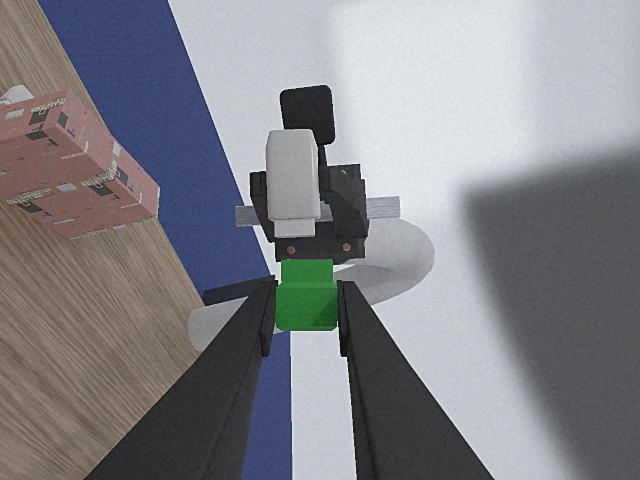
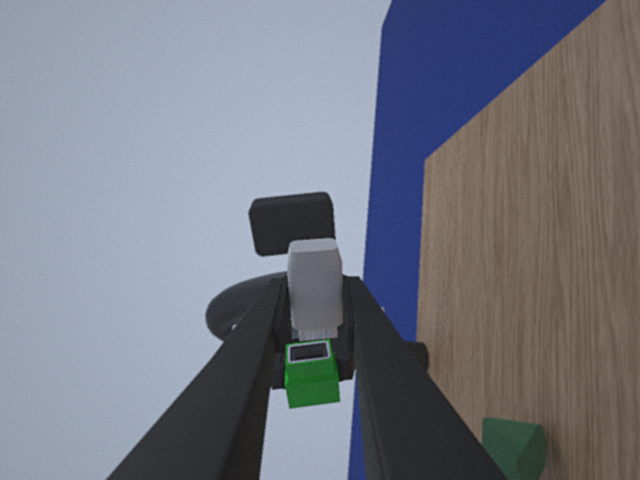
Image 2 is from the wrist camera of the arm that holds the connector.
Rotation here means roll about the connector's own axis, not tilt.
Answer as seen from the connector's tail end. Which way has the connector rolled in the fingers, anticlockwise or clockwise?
Anticlockwise

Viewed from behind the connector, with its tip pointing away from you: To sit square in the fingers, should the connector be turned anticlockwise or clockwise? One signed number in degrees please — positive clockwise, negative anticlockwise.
6.2

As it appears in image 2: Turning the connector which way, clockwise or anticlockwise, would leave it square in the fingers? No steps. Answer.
Clockwise

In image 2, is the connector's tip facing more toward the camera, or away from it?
Away
